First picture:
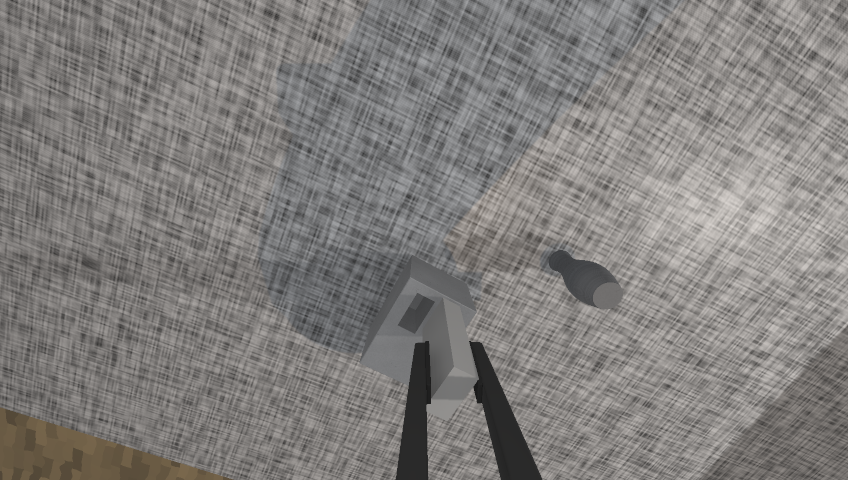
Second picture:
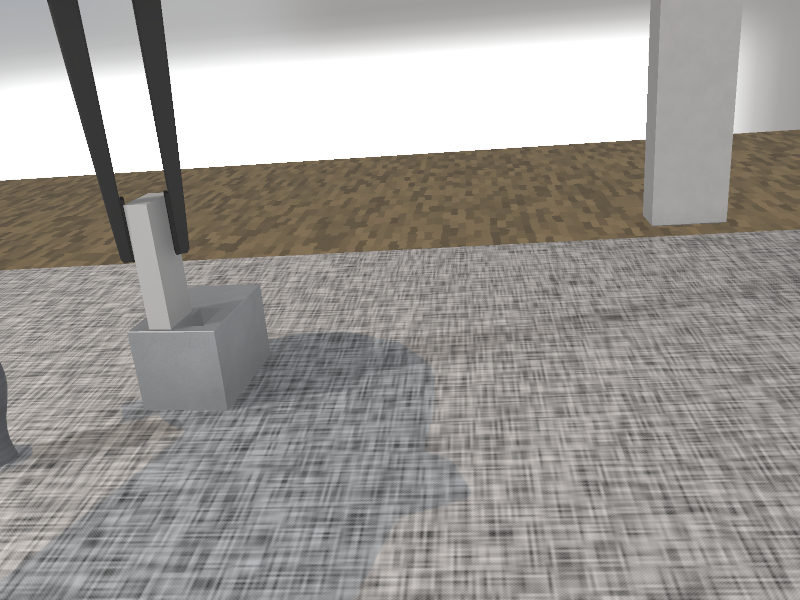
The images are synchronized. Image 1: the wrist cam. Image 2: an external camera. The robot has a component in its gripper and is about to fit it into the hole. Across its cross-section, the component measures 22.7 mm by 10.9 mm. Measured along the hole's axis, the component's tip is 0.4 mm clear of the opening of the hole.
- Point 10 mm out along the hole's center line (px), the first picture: (415, 322)
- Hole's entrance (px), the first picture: (416, 313)
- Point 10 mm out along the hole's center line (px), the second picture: (198, 297)
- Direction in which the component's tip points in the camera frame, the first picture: [0.00, -0.29, 0.96]
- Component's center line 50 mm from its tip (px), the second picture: (151, 217)

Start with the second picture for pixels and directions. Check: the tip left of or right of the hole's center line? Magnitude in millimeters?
Left, 14.0 mm

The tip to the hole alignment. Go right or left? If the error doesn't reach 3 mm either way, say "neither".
Right
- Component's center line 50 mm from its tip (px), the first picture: (448, 378)
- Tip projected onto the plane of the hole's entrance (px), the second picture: (171, 320)

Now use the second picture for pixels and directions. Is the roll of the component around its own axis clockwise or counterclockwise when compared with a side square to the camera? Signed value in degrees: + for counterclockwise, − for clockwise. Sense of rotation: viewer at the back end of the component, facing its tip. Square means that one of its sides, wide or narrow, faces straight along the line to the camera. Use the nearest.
-29.5
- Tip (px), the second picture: (171, 320)
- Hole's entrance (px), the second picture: (201, 316)
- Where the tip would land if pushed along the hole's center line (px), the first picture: (440, 317)
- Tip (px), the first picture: (440, 317)
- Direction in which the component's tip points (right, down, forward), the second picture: [0.08, 0.93, 0.35]
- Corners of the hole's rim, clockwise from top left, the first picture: (417, 292), (435, 301), (414, 333), (397, 325)

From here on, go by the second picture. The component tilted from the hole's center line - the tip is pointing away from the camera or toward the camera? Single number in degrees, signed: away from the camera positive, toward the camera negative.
0.0

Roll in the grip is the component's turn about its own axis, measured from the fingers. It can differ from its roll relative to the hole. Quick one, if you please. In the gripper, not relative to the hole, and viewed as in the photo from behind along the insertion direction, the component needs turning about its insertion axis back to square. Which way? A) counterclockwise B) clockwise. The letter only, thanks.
A

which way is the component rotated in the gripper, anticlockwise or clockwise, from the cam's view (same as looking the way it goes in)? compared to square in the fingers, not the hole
clockwise
